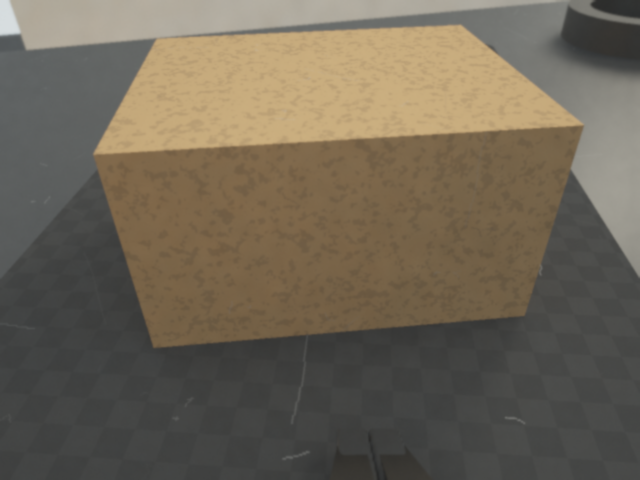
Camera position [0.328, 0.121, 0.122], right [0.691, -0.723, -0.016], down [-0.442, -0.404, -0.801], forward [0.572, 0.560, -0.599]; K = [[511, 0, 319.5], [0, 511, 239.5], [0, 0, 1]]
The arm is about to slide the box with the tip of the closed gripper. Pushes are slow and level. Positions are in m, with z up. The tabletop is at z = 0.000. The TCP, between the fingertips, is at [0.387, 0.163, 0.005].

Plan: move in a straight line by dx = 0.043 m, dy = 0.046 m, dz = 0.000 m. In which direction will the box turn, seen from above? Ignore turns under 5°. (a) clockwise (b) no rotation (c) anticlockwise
b

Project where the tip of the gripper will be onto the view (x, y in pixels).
[343, 278]

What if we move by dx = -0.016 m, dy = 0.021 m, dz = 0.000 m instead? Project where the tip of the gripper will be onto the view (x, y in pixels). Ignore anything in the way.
[263, 435]

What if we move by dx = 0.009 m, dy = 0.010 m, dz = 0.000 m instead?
[359, 399]

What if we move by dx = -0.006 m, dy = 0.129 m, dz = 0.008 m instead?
[92, 227]

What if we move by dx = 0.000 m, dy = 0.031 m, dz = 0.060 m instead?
[265, 193]
